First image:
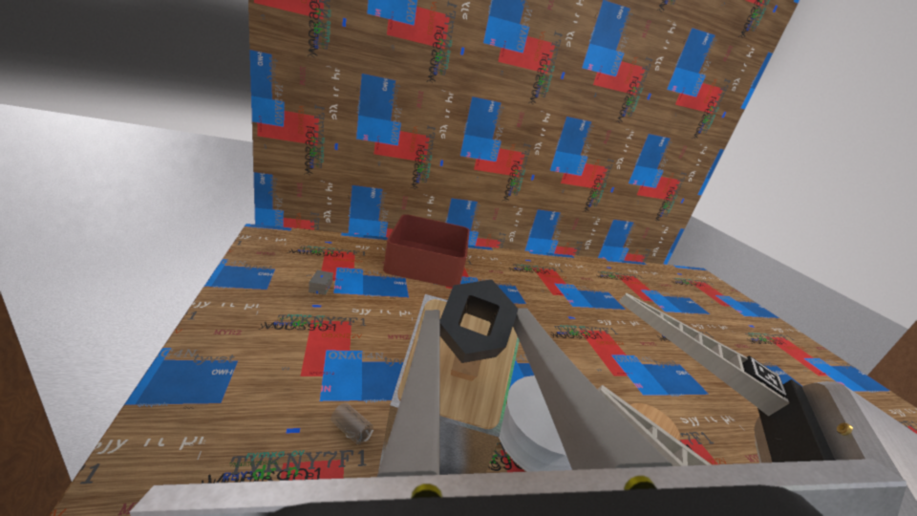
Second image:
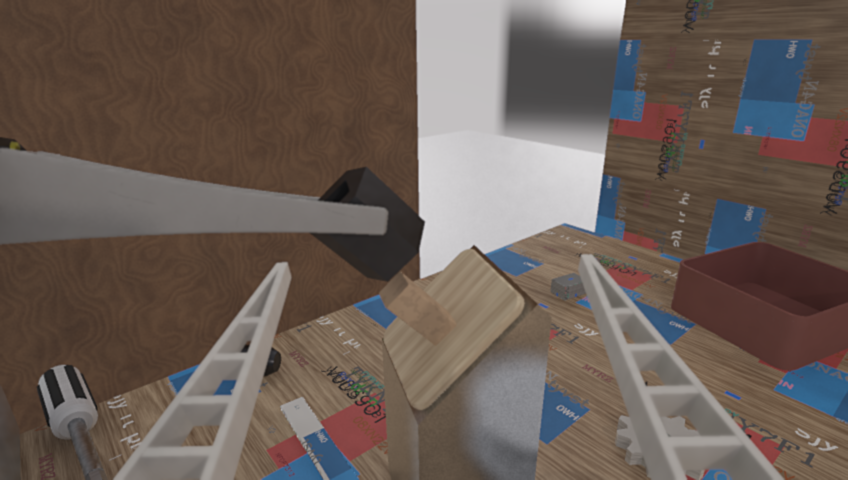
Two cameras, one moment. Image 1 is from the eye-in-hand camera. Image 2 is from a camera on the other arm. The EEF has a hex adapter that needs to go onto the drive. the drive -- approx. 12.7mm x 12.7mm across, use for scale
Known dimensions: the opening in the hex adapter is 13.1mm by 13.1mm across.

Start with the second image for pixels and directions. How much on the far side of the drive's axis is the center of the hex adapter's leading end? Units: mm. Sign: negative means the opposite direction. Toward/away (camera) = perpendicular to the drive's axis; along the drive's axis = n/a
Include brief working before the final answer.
Leading end at [396, 250], drive at [393, 289]
Gap along the axis ≈ 10.1 mm
Pushed straight on, it lands at [414, 265]
Its miss has a component of 1.1 px towards the camera
Scale that way ≈ 1.24 px/mm
Offset = 1.1 / 1.24 = 0.9 mm
Final answer: -0.9
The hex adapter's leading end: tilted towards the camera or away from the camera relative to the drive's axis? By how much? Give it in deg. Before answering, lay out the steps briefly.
If it were straight, the hex adapter would be seen about 64° from end-on
It's seen about 63° from end-on
Its rear end leans 64 - 63 = 1° towards the camera, so its leading end points away from the camera
Final answer: Away, 1 deg
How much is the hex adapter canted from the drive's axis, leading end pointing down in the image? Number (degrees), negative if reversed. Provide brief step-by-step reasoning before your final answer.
Leading end at [396, 250]
30 mm back along its center line: [338, 201]
If it were straight, that would be at [338, 200]
The difference has a component of 0.3 px down in the image
At about 2.84 px/mm, that's 0.3 / 2.84 = 0.1 mm
Its rear end leans asin(0.1 / 30) = 0° that way
Final answer: 0
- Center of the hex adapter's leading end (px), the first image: [473, 330]
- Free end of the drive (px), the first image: [467, 360]
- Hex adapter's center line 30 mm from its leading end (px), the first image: [478, 316]
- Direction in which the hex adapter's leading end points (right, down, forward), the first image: [-0.04, 0.37, 0.93]
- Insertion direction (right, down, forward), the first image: [-0.03, 0.37, 0.93]
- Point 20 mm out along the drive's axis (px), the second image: [356, 259]
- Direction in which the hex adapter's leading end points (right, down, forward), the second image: [0.66, 0.59, 0.47]
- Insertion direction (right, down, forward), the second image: [0.65, 0.59, 0.47]
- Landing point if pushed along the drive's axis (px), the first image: [471, 334]
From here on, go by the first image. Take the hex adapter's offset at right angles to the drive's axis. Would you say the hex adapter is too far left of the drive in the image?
No
